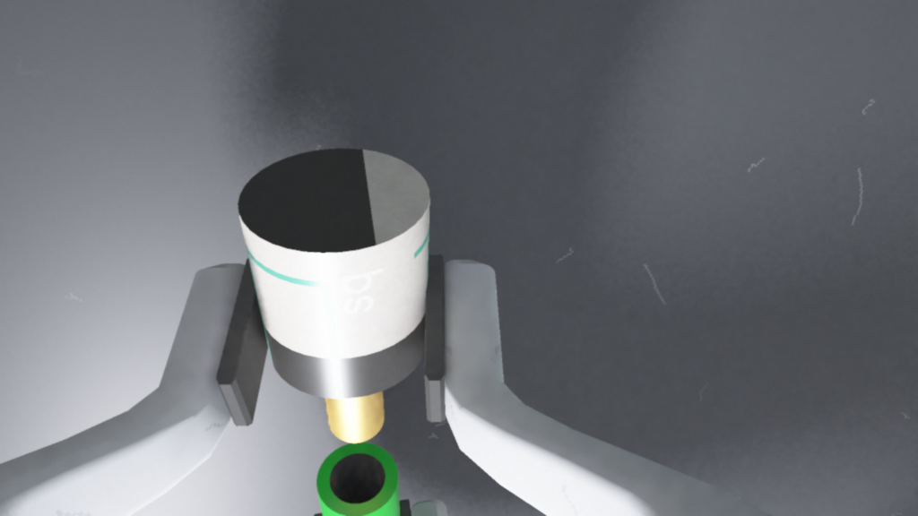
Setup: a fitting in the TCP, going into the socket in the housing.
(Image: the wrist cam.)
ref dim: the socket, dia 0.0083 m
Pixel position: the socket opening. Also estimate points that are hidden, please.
(357, 477)

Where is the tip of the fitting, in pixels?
(356, 419)

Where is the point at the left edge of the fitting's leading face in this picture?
(328, 423)

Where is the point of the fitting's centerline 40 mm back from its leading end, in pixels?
(336, 205)

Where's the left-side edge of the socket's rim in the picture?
(329, 482)

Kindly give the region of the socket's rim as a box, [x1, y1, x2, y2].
[329, 453, 385, 504]

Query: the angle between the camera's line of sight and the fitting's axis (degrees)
33°

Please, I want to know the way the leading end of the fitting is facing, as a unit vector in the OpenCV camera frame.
[-0.05, 0.71, 0.70]

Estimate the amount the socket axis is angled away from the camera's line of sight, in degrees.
29°

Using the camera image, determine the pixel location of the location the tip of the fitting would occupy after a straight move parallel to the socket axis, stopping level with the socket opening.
(360, 455)

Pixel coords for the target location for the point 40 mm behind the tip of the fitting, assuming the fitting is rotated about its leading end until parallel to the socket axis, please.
(331, 204)

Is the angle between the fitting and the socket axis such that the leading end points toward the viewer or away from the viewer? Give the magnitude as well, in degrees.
0°

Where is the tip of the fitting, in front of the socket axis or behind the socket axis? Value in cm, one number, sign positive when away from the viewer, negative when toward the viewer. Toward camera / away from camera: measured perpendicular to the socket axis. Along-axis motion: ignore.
+0.4

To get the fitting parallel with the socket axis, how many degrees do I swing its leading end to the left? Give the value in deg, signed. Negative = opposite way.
-1

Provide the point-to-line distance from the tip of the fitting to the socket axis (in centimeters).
0.4 cm
